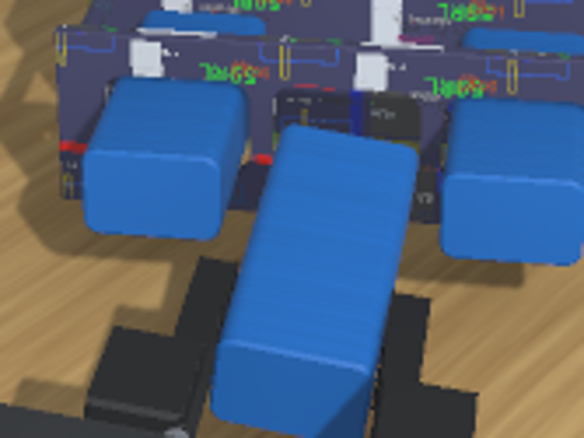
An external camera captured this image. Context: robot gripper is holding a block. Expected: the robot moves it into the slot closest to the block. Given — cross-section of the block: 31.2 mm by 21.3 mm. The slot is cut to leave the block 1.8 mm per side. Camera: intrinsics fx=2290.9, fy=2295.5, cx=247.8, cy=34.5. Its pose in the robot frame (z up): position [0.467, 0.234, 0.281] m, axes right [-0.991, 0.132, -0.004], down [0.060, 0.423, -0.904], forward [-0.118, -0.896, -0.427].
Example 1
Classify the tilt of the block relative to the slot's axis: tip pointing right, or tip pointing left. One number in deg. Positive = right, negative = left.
+1

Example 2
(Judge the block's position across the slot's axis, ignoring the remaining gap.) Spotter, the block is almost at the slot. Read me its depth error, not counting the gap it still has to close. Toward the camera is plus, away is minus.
+4.3 mm

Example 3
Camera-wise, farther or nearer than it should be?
Nearer

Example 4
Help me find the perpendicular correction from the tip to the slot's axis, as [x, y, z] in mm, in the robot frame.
[2.4, -0.7, -3.9]

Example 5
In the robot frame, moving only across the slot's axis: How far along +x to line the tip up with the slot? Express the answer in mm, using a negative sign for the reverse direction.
+2.4

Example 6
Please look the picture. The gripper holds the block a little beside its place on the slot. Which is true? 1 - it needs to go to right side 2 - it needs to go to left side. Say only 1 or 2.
2

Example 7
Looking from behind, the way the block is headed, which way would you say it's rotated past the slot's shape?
Clockwise.

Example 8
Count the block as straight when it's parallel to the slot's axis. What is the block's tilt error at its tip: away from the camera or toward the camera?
The tip is off by 7° toward the camera.

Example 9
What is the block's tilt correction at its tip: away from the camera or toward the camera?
The tip needs 7° away from the camera.

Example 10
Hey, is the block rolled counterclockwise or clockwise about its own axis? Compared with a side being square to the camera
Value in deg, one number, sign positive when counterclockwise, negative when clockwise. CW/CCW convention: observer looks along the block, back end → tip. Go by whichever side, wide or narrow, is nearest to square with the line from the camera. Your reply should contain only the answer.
+4

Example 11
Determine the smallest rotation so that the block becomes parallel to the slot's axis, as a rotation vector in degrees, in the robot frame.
[7, -2, 2]

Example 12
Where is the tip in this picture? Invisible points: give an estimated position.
(345, 171)

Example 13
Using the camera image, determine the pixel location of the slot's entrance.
(345, 136)

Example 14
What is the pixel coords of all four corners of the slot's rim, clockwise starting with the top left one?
(271, 83), (422, 93), (418, 188), (271, 178)

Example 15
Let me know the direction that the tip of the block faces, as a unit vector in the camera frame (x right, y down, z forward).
[0.18, -0.52, 0.83]

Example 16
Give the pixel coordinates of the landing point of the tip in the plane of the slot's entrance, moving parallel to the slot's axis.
(356, 122)

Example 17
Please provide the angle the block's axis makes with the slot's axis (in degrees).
7
